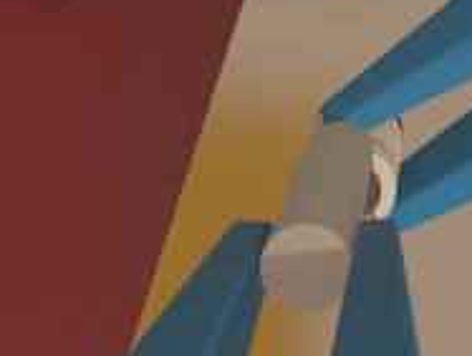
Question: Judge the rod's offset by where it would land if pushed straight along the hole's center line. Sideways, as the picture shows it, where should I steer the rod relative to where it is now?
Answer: Further right
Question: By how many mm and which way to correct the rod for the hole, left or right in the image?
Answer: 3 mm right
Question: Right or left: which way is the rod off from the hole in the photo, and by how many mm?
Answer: Left, 3 mm
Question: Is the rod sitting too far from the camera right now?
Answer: No
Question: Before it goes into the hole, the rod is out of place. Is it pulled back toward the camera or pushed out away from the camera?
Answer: Pulled back
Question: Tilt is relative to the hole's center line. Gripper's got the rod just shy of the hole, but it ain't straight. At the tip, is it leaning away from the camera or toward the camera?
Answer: Away
